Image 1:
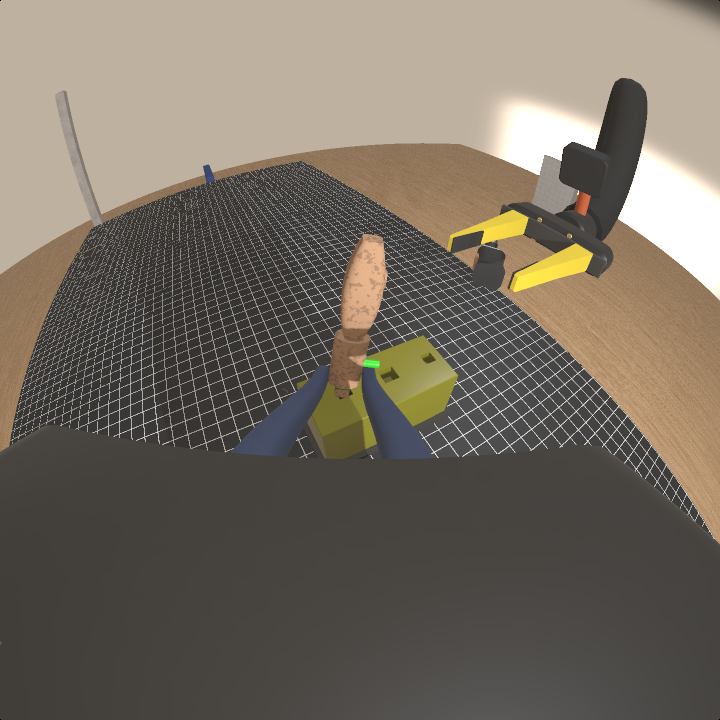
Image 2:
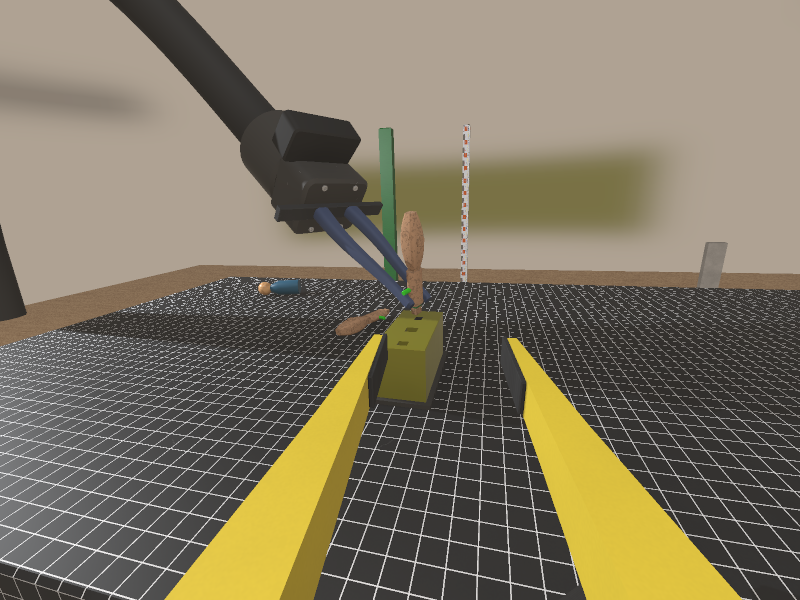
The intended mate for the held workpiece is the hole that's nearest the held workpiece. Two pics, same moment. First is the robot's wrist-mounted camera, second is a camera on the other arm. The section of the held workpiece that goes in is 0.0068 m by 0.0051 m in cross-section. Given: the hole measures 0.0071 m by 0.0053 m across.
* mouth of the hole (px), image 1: (344, 392)
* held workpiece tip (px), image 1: (341, 393)
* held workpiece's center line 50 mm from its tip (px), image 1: (357, 311)
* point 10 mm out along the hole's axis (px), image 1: (343, 380)
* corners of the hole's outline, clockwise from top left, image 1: (335, 391), (348, 386), (352, 394), (340, 399)
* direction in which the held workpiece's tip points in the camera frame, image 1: [-0.17, 0.71, 0.69]
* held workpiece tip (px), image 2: (416, 312)
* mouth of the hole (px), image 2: (418, 318)
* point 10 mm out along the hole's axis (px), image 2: (418, 306)
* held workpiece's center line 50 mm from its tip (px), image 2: (413, 253)
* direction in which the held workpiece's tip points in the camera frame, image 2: [0.07, 0.90, 0.44]
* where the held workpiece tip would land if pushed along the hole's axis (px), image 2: (416, 317)
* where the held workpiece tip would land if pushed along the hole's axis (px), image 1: (341, 397)
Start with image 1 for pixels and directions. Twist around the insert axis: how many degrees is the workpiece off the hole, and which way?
27°, clockwise
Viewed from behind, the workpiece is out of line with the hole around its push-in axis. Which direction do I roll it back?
Counterclockwise
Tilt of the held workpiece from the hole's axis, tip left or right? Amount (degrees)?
left, 10°
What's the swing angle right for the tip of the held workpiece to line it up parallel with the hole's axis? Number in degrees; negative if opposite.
10
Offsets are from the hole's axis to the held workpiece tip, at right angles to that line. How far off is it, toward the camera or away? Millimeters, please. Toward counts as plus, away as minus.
+3.0 mm
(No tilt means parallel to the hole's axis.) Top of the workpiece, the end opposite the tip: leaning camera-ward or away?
Away
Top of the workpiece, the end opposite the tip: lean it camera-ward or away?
Camera-ward
